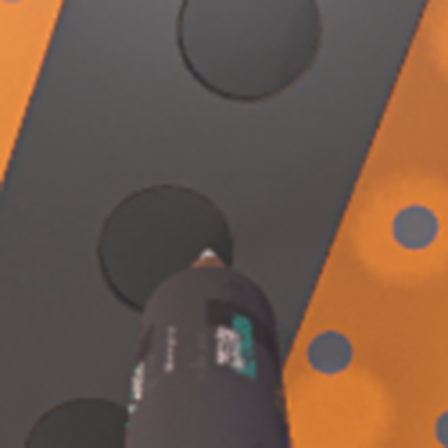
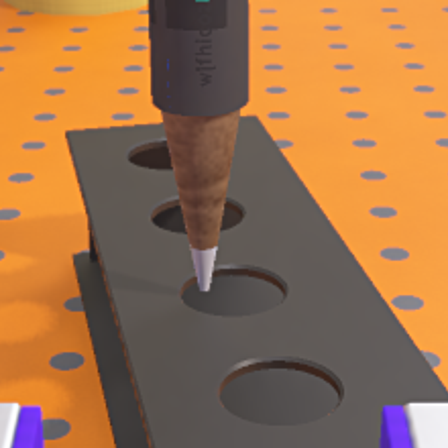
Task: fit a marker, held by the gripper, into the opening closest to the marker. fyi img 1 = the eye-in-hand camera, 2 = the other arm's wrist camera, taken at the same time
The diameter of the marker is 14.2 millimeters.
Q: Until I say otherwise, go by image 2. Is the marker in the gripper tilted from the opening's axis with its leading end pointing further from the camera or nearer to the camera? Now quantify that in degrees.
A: 0°

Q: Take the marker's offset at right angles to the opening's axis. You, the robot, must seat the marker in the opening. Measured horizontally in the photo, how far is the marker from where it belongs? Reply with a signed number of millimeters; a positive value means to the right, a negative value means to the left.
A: -4.4 mm

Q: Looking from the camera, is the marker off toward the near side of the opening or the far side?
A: Near side

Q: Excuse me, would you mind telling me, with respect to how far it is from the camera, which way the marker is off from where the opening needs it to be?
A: Too near the camera
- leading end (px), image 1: (208, 256)
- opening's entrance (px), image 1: (167, 253)
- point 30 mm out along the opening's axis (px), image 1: (159, 323)
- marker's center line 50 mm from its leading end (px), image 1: (208, 389)
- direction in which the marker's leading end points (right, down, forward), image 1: [0.00, -0.24, 0.97]
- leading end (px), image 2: (204, 289)
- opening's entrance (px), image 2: (232, 289)
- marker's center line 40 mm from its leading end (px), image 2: (199, 39)
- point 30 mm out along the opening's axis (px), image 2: (231, 108)
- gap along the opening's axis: 1.5 mm
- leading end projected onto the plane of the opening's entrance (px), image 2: (204, 297)
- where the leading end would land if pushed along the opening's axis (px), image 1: (208, 253)
